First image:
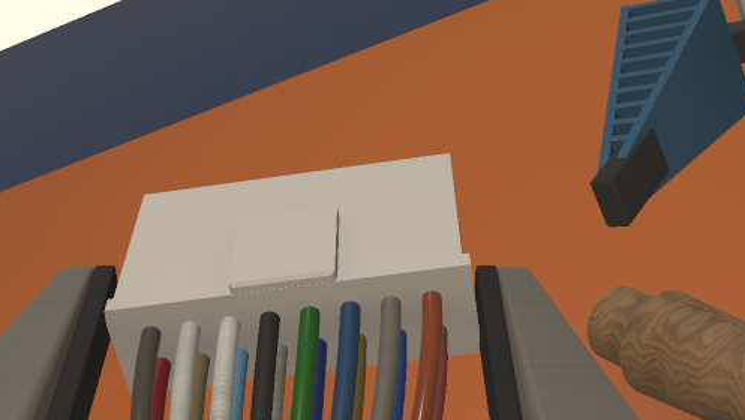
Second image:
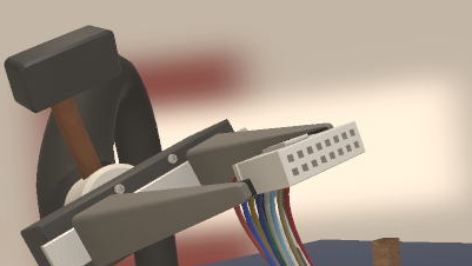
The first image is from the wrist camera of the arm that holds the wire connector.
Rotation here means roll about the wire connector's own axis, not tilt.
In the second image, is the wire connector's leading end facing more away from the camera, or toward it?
Toward
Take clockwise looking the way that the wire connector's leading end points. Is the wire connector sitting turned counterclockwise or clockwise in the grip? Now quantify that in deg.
9° counterclockwise
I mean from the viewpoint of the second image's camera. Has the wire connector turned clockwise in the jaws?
Yes
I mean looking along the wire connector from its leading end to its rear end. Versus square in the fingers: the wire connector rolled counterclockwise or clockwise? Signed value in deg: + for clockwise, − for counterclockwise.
9
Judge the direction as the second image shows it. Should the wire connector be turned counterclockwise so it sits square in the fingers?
Yes
